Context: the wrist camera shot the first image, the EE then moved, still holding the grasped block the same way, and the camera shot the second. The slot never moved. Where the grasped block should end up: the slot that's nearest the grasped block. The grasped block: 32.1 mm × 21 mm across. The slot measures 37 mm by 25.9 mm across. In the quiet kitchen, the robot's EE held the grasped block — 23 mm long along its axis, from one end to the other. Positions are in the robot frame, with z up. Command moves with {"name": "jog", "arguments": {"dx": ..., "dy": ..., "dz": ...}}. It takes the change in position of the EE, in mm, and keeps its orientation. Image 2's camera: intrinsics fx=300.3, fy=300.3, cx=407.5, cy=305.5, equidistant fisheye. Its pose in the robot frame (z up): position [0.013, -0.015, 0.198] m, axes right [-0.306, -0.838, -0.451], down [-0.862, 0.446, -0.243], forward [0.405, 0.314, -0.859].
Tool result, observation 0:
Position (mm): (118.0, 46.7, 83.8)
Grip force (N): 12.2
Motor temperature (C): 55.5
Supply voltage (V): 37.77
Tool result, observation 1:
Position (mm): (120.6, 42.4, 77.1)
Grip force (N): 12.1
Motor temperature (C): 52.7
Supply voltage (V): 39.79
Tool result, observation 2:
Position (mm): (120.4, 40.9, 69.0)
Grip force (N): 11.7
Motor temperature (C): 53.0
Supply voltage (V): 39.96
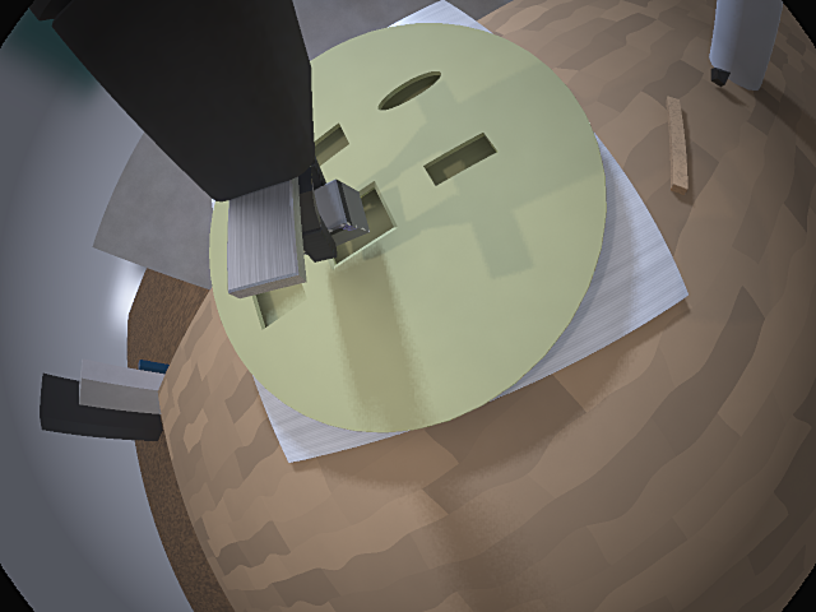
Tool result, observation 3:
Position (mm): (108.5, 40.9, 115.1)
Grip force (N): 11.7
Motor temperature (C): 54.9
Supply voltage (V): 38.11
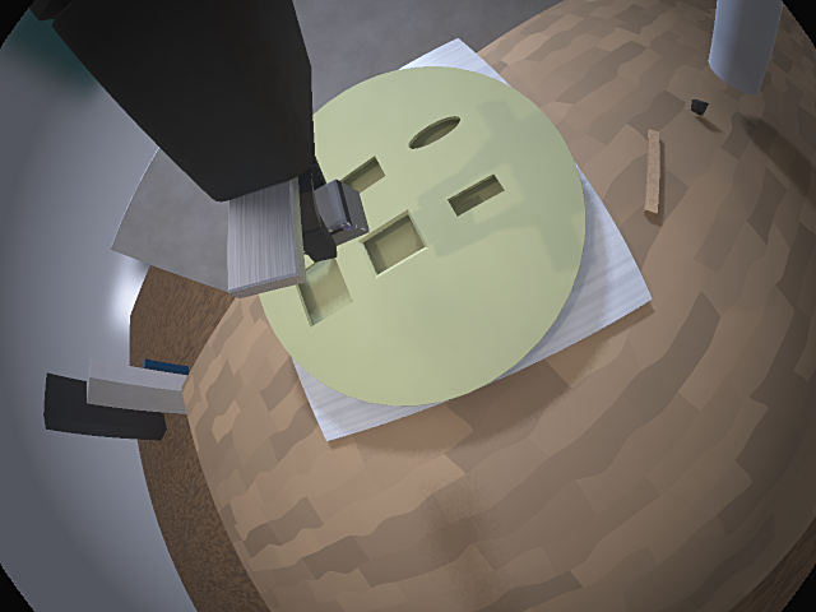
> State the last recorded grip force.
11.7 N
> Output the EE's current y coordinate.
40.9
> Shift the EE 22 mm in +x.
{"name": "jog", "arguments": {"dx": 22.0, "dy": 0.0, "dz": 0.0}}
